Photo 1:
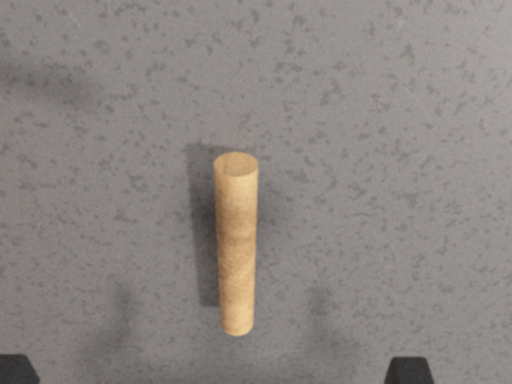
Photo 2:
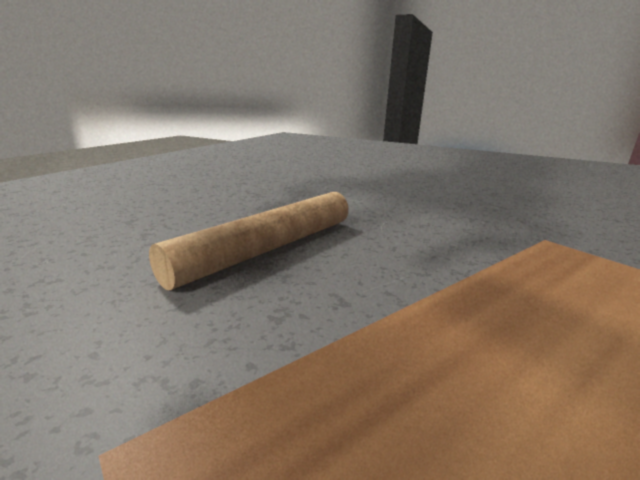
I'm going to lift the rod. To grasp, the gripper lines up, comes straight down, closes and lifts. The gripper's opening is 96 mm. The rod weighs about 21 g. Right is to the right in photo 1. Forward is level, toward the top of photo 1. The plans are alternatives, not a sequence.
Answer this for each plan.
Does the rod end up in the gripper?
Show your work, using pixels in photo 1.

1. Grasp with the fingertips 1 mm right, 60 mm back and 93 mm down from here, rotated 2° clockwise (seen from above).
Open fingertips: [143, 264] and [328, 269]
Their height above the table: 16 mm
Way in: clear.
The fingers overlap it by 3 mm from their tips.
They meet a corner or a slope.
That's too steep for friction to hold.
Answer: No

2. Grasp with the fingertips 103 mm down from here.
Open fingertips: [125, 158] and [336, 159]
Their height above the table: 6 mm
Way in: clear.
The fingers overlap it by 13 mm from their tips.
Width at the pads: 19 mm
Once gripped, the pads press on it head-on.
Weight: about 21 g
Center of mass: [236, 254], 56 mm horizontally from the middle of where it's gripped
The pads can hold that.
Answer: Yes

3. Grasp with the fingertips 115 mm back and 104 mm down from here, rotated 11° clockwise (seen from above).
Open fingertips: [158, 305] and [313, 325]
Their height above the table: 6 mm
Way in: clear.
The fingers overlap it by 14 mm from their tips.
Width at the pads: 20 mm
Once gripped, the pads press on it about 5° from head-on.
Weight: about 21 g
Center of mass: [236, 254], 56 mm horizontally from the middle of where it's gripped
The pads can hold that.
Answer: Yes

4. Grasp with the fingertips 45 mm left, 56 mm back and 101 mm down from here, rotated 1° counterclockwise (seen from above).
Open fingertips: [59, 249] and [240, 248]
Their height above the table: 8 mm
Way in: a finger hits the rod at [240, 256].
Answer: No

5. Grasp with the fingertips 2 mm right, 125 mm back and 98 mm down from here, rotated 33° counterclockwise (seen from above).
Open fingertips: [179, 357] and [308, 306]
Their height above the table: 12 mm
Way in: clear.
The fingers overlap it by 4 mm from their tips.
They only catch its edge, so the first finger pushes it aside.
Answer: No

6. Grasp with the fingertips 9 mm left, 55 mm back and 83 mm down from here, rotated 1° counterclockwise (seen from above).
Open fingertips: [117, 274] and [311, 274]
Their height above the table: 26 mm
Way in: clear.
Between the pads: nothing. They close 6 mm short of it.
Answer: No
